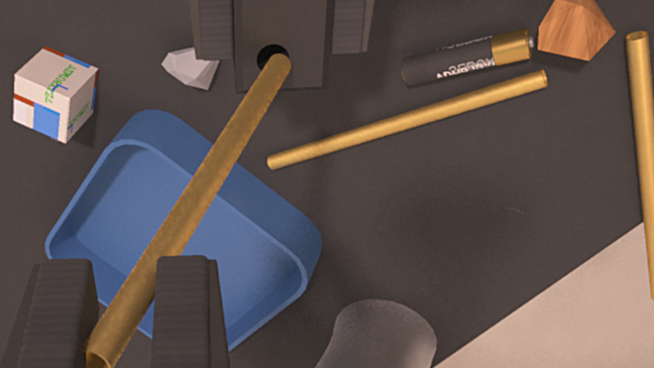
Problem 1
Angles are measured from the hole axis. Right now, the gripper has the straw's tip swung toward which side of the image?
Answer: Right
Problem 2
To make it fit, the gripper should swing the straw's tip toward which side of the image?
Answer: Left
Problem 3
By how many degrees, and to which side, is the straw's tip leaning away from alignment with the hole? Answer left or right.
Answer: 20 degrees, right
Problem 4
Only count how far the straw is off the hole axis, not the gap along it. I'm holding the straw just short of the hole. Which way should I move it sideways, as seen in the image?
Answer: Left.
